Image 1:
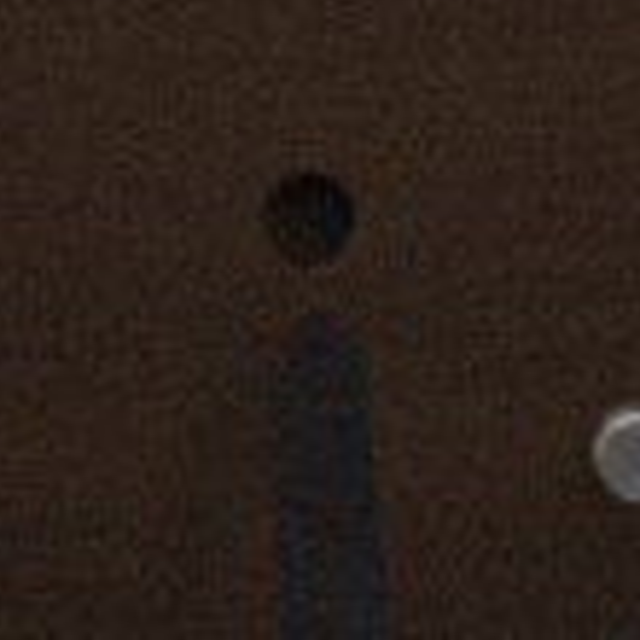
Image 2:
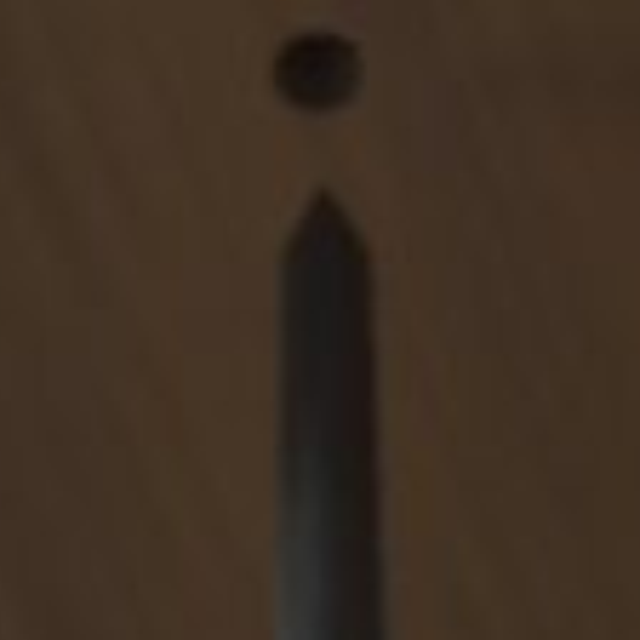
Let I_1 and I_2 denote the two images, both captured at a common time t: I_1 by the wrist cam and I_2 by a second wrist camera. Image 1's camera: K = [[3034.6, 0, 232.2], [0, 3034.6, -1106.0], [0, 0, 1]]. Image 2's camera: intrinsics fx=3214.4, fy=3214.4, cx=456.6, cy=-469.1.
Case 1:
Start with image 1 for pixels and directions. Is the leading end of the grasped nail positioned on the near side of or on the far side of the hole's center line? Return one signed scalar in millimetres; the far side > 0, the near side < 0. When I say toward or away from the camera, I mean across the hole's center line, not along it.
0.0
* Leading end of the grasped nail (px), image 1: (315, 313)
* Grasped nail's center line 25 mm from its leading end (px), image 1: (327, 575)
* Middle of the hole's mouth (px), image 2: (321, 73)
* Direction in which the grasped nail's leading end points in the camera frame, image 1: [0.01, 0.06, 1.00]
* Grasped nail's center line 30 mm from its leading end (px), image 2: (330, 604)
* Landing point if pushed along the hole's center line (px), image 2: (320, 72)
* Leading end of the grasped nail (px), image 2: (323, 191)
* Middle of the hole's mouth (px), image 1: (309, 221)
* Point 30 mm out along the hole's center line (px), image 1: (321, 499)
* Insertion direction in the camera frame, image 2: [-0.05, -0.33, 0.94]
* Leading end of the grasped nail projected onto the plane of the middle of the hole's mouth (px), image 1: (311, 222)
